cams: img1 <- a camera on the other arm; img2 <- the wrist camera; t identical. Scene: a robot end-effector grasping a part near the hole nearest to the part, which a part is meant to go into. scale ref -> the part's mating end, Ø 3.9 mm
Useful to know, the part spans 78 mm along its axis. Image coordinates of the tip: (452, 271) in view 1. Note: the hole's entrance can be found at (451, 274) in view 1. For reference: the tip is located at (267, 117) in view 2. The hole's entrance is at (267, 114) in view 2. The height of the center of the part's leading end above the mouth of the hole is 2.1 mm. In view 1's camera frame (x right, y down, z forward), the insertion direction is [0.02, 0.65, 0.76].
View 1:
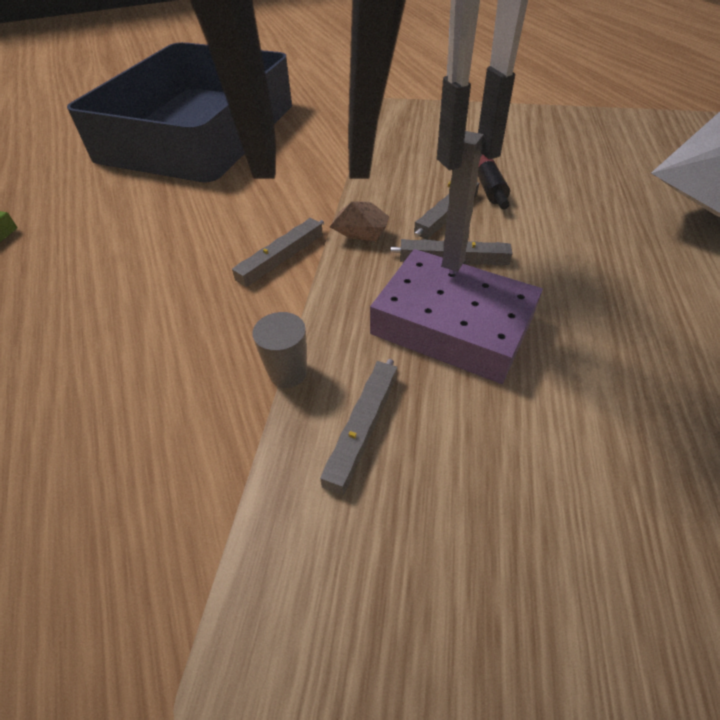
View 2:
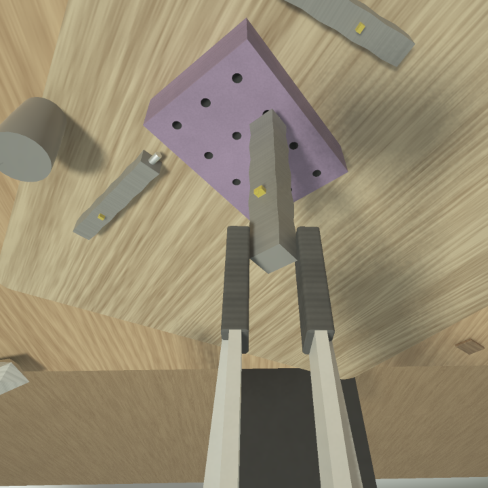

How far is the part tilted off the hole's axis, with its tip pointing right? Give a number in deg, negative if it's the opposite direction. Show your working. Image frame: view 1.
Tip at (452, 271)
50 mm back along its center line: (462, 193)
If it were straight, that would be at (464, 193)
The difference has a component of 2.2 px left
At about 2.03 px/mm, that's 2.2 / 2.03 = 1.1 mm
Its rear end leans asin(1.1 / 50) = 1° that way, so its tip points right
Answer: 1

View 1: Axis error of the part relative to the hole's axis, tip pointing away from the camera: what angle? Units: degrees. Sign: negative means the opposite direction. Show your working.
Tip at (452, 271)
50 mm back along its center line: (462, 193)
If it were straight, that would be at (464, 193)
The difference has a component of 0.9 px closer to the camera
At about 1.08 px/mm, that's 0.9 / 1.08 = 0.8 mm
Its rear end leans asin(0.8 / 50) = 1° that way, so its tip points farther from the camera
Answer: 1

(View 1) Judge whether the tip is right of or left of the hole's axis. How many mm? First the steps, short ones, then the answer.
Tip at (452, 271), hole at (451, 274)
Gap along the axis ≈ 2.1 mm
Pushed straight in, it lands at (451, 274)
Its miss has a component of 0.0 px left
Scale that way ≈ 1.75 px/mm
Offset = 0.0 / 1.75 = 0.0 mm
Answer: 0.0 mm
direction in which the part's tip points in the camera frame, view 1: [0.04, 0.64, 0.77]
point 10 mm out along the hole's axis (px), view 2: (268, 127)
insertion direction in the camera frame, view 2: [-0.02, -0.74, 0.67]
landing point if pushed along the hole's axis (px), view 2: (267, 114)
